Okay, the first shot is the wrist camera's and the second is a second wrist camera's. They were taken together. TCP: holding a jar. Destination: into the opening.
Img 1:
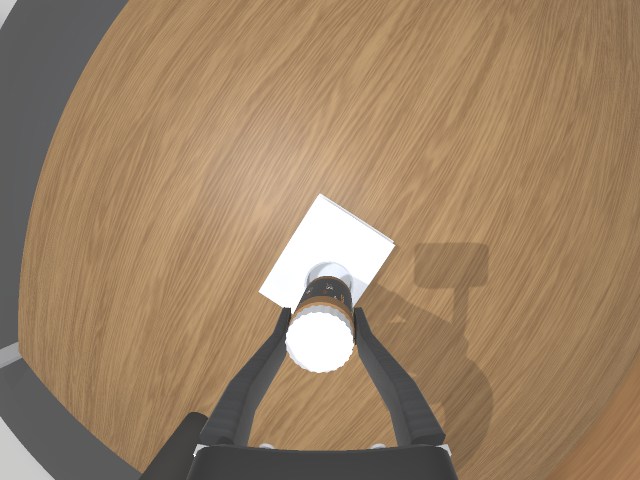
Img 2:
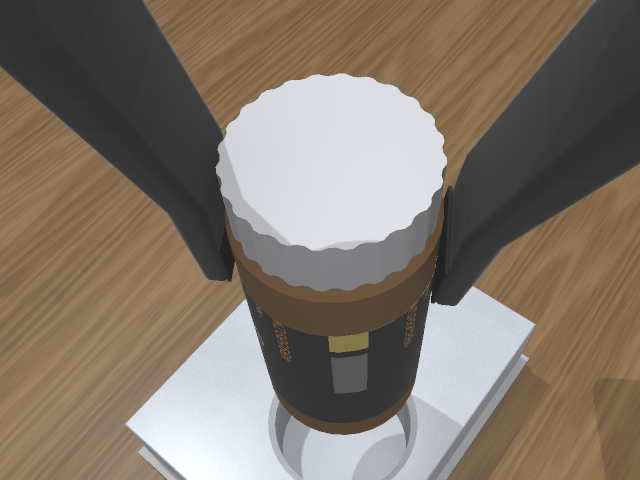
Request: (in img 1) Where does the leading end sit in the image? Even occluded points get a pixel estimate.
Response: [327, 298]
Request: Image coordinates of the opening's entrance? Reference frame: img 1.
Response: [328, 285]
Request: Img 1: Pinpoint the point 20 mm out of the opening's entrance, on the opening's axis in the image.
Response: [327, 291]
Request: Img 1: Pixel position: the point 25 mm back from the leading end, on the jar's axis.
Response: [325, 308]
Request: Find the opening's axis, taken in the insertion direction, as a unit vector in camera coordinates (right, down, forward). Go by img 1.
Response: [0.07, -0.09, 0.99]
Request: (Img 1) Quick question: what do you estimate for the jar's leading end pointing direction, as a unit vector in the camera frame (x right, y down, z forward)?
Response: [0.07, -0.09, 0.99]
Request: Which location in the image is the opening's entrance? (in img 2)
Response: [342, 419]
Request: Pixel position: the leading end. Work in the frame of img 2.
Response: [343, 364]
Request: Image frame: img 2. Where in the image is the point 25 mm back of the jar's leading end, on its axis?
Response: [340, 322]
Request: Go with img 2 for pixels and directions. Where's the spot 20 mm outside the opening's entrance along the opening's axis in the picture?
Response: [340, 396]
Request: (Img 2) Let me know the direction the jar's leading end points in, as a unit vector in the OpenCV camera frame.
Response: [0.05, 0.55, 0.83]
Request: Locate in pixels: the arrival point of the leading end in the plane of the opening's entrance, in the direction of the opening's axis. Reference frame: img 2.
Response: [346, 418]
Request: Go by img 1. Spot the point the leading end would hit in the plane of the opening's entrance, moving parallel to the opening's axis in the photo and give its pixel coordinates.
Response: [330, 285]
